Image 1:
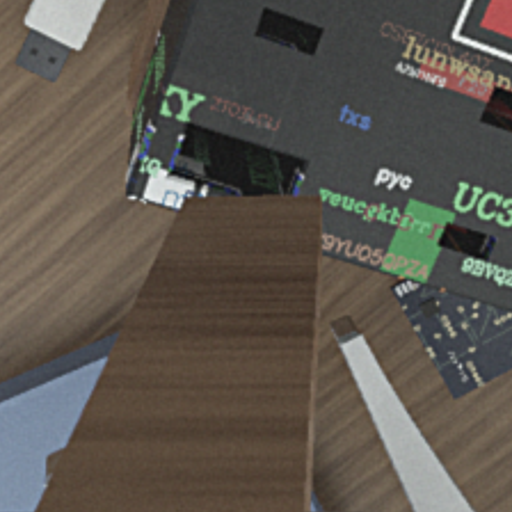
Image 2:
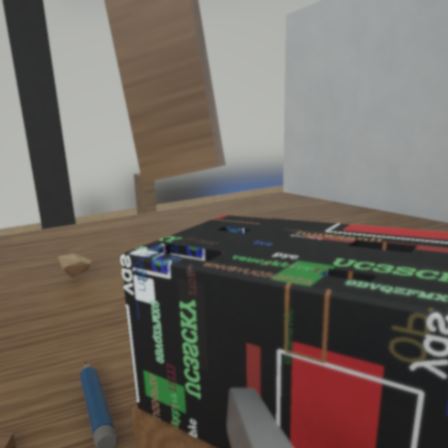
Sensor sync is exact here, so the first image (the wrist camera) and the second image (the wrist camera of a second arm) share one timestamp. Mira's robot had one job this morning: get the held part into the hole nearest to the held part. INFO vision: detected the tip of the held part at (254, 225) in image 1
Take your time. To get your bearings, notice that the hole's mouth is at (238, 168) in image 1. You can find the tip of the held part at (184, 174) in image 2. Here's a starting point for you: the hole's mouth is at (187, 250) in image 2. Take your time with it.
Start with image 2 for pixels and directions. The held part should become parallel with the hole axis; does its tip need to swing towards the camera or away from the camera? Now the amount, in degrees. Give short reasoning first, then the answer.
If it were straight, the held part would be seen about 83° from end-on
It's seen about 89° from end-on
Its tail end leans 89 - 83 = 6° away from the camera, so its tip points towards the camera
So: away, 6°
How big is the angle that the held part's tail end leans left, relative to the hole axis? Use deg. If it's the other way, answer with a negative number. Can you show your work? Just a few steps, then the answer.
Tip at (184, 174)
30 mm back along its center line: (163, 62)
If it were straight, that would be at (177, 57)
The difference has a component of 14.4 px left
At about 3.79 px/mm, that's 14.4 / 3.79 = 3.8 mm
Its tail end leans asin(3.8 / 30) = 7° that way, so its tip points right
So: 7
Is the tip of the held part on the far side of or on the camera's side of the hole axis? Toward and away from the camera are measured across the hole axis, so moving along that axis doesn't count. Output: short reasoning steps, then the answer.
Image 2: tip at (184, 174), hole at (187, 250)
Image 1: tip at (254, 225), hole at (238, 168)
Let g be the gap along the axis, d the offset away from image 2's camera, and s the offset to the right in image 2
s ≈ 0.4 mm
In image 2 it looks 21.5 mm out along the axis: 0.96 g + 0.28 d = 21.5
In image 1 it looks 9.6 mm out along the axis: 0.33 g - 0.94 d - 0.13 s = 9.6
Solving: g = 23.0 mm, d = -2.2 mm
So: camera's side
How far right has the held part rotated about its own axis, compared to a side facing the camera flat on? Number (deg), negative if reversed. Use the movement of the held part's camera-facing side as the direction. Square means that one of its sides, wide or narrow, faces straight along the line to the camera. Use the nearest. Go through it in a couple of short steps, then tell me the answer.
Across its tip, its midline runs from (148, 181) to (222, 166)
Square to the camera, that would run from (146, 182) to (222, 165)
So it's rolled about 17° left
So: -17
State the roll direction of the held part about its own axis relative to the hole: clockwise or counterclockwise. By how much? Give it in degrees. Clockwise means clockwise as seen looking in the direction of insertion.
counterclockwise, 21°
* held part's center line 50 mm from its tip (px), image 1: (222, 357)
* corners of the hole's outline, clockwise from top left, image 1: (188, 123), (306, 161), (286, 212), (169, 176)
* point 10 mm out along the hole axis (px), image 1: (242, 187)
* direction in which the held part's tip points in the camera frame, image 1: [-0.01, -0.32, 0.95]
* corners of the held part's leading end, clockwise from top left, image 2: (142, 183), (154, 180), (225, 165), (218, 167)
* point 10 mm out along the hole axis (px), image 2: (185, 218)
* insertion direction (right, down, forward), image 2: [0.09, 0.94, 0.33]
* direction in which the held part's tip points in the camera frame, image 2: [0.21, 0.96, 0.21]
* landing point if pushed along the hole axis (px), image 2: (188, 252)
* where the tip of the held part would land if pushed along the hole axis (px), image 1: (244, 178)
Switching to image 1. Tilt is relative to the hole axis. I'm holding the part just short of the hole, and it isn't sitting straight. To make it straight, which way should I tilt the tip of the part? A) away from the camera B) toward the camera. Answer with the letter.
B
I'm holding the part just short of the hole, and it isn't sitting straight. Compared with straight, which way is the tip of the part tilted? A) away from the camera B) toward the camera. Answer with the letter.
A
